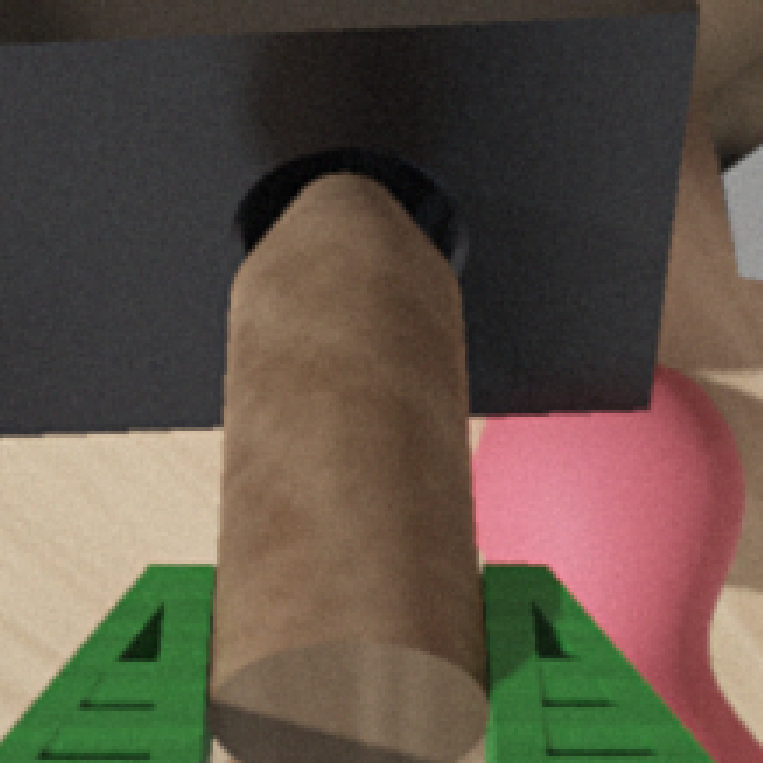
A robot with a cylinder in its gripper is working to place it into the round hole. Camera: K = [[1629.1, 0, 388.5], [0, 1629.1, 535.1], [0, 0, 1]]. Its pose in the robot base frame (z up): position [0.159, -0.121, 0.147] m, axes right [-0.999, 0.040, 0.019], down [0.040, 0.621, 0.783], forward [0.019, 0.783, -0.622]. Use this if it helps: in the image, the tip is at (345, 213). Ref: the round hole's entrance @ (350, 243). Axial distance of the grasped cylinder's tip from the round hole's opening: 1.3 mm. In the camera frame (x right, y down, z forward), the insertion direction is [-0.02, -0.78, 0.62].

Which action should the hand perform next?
Shift the cylinder 4.6 mm farther from the camera. Then push it straight in.

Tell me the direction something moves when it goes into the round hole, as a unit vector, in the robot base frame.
[0.00, 0.00, -1.00]

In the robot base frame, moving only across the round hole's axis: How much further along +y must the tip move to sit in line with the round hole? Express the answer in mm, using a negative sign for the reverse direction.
4.6

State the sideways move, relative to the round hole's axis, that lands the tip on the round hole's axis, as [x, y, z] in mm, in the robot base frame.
[-0.1, 4.6, 0.0]
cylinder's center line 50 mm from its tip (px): (349, 697)
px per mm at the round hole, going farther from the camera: 8.4
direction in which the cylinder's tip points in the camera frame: [-0.02, -0.79, 0.61]
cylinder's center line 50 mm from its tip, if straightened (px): (347, 693)
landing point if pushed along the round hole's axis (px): (345, 204)
